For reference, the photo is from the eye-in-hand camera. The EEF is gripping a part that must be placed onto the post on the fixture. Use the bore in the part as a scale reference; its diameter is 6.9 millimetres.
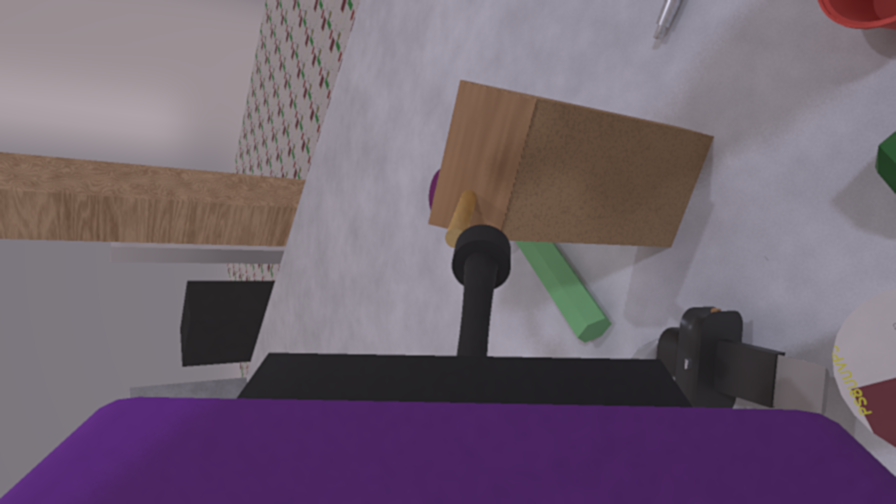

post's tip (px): (455, 238)
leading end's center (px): (482, 249)
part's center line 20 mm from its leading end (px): (479, 285)
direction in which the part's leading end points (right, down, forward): [0.10, -0.46, 0.88]
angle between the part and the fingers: 10.7°
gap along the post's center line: 14 mm
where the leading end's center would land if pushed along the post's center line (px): (485, 235)
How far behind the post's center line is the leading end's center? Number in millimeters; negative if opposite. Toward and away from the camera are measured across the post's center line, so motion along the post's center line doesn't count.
-3
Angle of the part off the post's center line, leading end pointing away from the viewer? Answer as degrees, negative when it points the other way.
-9.1
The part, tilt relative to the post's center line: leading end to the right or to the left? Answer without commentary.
left
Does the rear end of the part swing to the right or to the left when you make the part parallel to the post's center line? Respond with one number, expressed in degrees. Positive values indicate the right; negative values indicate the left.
-2.4
